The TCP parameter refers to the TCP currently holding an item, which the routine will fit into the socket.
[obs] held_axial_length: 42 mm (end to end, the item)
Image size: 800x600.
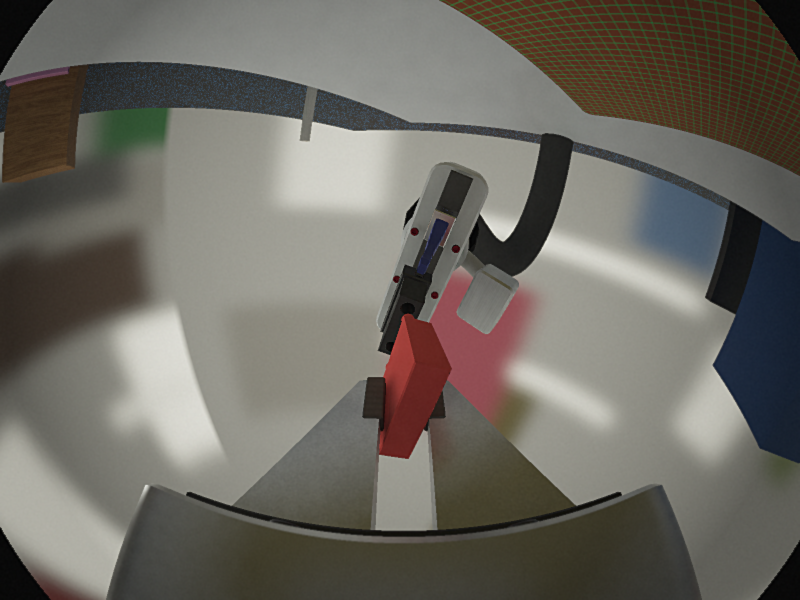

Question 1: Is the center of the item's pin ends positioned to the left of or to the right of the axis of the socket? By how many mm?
Right, 1.2 mm

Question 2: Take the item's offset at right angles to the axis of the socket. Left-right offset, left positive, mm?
-1.2 mm

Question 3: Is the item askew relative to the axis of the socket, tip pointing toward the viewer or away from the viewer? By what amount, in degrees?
Away, 14°

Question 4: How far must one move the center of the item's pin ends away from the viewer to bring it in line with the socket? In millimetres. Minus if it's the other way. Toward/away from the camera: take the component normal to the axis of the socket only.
-0.2

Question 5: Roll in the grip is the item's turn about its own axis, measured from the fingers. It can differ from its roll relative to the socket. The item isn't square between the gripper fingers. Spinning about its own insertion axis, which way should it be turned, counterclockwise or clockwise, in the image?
counterclockwise

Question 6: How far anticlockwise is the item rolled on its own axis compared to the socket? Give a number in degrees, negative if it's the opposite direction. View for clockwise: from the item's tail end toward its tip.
1

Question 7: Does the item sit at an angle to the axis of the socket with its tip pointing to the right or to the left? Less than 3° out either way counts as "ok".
Left

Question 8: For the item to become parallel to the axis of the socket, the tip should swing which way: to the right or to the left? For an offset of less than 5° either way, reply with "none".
Right

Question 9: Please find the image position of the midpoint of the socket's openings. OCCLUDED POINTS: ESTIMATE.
(399, 329)

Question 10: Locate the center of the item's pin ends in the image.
(399, 343)

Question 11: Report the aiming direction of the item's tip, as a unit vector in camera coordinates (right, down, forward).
[-0.09, -0.31, 0.95]

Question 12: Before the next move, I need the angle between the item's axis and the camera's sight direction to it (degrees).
27°

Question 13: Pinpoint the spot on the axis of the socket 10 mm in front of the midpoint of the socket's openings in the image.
(395, 344)

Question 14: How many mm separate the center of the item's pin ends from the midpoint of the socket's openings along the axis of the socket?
8.4 mm

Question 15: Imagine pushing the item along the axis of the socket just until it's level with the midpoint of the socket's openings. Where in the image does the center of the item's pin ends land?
(402, 330)
